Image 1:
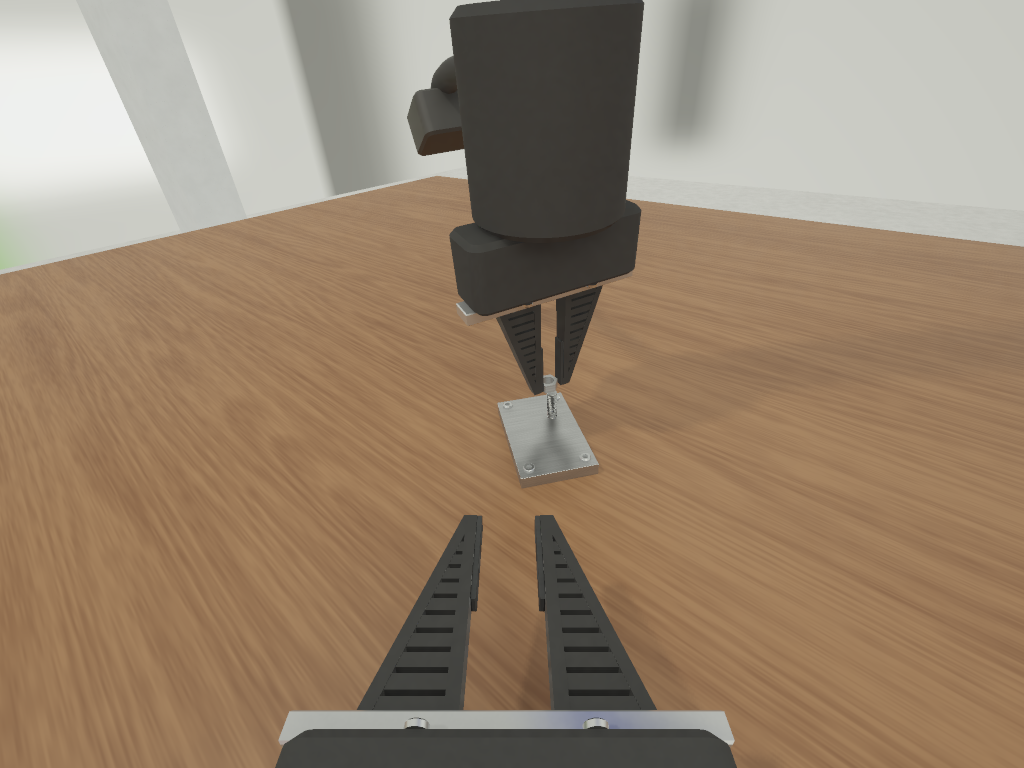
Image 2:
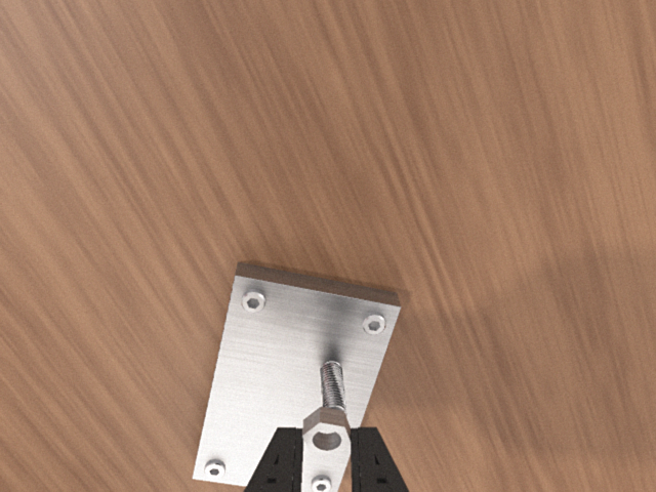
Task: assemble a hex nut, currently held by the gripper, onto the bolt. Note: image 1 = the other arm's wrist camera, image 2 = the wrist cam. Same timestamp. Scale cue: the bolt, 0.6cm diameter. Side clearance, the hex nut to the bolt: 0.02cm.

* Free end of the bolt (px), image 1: x=551, y=392
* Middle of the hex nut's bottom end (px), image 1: x=548, y=387
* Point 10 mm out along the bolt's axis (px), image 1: x=551, y=377
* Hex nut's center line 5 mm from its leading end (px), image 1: x=548, y=380
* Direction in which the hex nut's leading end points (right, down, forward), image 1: [0.06, 0.78, 0.63]
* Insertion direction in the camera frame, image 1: [0.05, 0.83, 0.56]
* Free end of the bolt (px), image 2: x=334, y=415
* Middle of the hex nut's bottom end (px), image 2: x=327, y=423
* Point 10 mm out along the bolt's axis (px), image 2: x=336, y=447
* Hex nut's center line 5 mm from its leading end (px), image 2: x=326, y=440
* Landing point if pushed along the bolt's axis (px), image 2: x=326, y=412
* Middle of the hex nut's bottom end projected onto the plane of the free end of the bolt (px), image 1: x=548, y=392
